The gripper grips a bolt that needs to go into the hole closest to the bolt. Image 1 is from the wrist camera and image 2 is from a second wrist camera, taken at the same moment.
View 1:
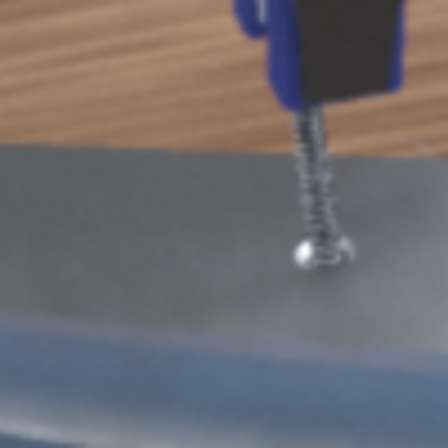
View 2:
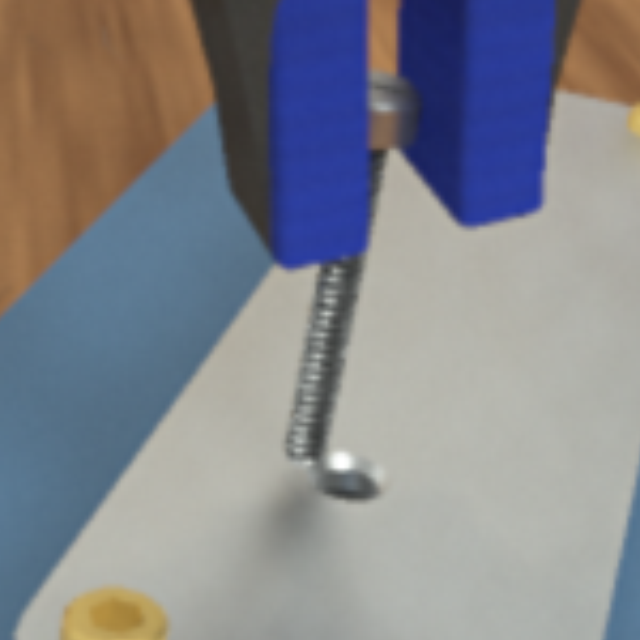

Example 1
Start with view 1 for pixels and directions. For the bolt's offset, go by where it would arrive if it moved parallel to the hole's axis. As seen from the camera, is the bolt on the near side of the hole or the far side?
near
